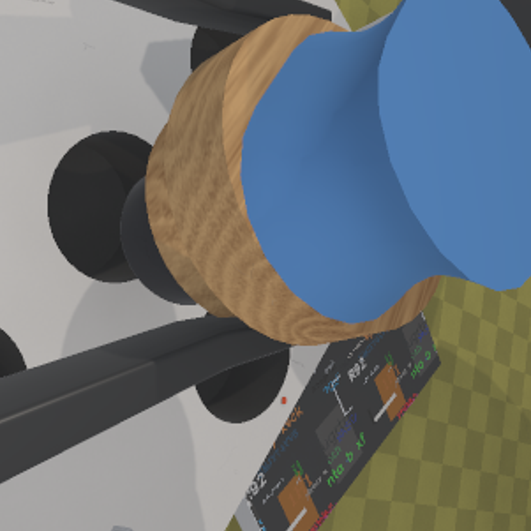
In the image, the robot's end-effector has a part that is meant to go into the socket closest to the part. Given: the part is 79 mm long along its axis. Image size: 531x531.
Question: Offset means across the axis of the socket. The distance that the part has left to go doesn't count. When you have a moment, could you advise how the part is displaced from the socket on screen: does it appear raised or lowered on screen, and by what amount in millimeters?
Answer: Lowered, 7.7 mm

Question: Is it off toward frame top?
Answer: No

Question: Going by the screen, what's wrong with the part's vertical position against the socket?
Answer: It's low

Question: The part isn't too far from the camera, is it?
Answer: Yes, it is.

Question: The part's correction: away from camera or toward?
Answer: Toward the camera.

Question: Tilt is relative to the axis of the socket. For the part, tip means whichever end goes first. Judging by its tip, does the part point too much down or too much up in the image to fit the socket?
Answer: down
